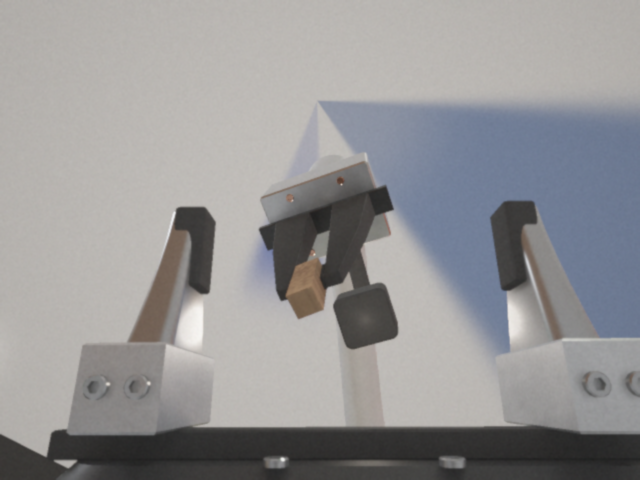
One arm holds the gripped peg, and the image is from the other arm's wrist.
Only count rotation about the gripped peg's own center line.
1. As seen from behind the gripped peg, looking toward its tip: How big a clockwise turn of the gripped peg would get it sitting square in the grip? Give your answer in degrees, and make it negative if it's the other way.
-5
